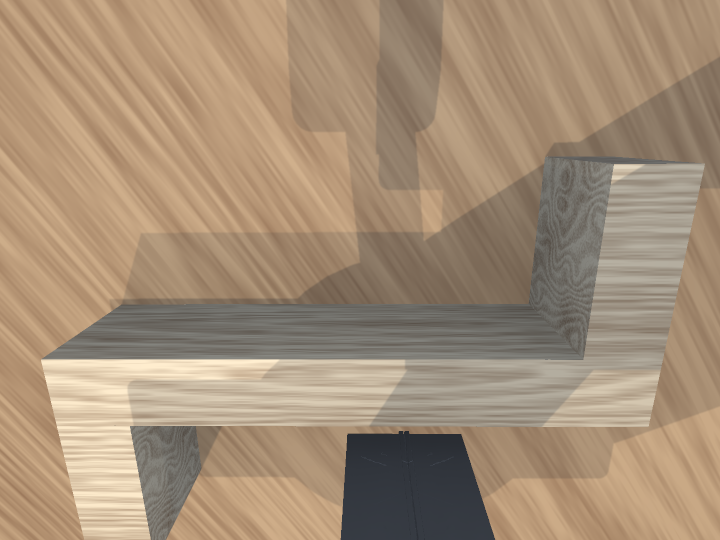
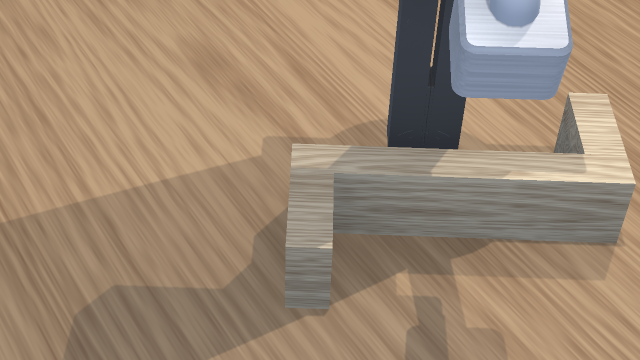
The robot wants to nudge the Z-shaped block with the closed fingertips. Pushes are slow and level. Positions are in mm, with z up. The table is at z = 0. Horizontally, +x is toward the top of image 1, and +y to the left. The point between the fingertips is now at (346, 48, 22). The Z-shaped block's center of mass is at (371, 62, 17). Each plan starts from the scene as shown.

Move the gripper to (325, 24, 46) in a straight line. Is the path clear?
Yes

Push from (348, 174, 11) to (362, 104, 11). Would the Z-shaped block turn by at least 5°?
No

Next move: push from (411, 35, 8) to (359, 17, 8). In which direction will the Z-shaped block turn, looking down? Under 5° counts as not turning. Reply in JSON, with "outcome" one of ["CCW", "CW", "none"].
{"outcome": "CW"}

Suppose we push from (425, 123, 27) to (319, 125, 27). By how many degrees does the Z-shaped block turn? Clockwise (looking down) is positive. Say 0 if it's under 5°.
-36

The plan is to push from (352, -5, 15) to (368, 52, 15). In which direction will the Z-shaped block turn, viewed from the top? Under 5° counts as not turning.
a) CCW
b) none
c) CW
a

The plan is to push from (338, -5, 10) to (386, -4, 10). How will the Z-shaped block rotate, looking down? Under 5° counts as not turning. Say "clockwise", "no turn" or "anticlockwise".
anticlockwise

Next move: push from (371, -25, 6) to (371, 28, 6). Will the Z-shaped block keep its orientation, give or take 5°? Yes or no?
Yes

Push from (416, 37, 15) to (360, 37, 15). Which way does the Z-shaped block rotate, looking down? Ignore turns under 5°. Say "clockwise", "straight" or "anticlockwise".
clockwise

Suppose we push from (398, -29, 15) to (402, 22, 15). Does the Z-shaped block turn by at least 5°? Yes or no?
Yes

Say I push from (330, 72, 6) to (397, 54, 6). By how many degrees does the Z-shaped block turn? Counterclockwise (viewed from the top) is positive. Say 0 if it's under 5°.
0

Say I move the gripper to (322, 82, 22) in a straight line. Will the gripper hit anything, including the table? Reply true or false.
false

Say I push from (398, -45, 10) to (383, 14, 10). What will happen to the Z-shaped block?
It slides along with almost no turn.

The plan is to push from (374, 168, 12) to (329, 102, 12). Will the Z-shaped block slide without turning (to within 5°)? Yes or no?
No

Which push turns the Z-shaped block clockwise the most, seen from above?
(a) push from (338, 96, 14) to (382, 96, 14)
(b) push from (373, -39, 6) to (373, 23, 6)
(a)

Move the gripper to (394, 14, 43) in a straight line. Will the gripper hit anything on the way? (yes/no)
yes
